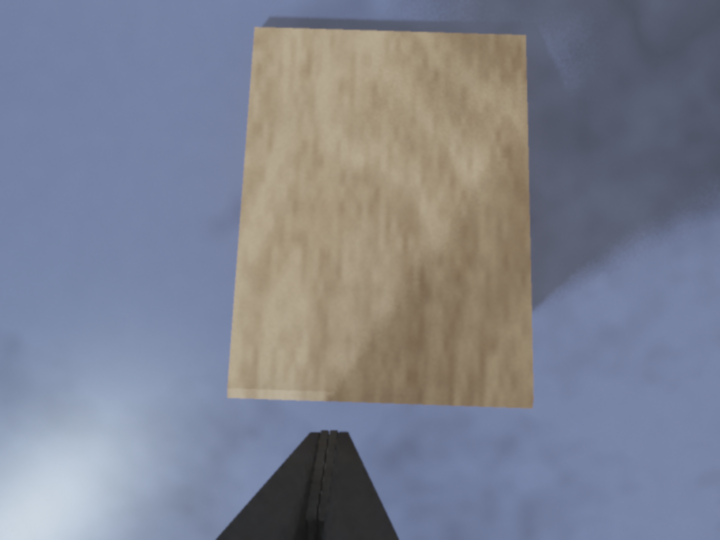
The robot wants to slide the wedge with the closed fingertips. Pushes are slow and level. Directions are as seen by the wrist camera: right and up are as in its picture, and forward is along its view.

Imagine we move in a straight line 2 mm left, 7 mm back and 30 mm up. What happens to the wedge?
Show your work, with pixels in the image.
The push goes from (329, 443) to (319, 317).
In the image, it goes mostly up.
The center of mass is at (382, 249).
The push's line passes left of the center of mass.
Pushing up, left of the center of mass, turns it clockwise.
Answer: It slides, and turns clockwise by about 10° (seen from above).
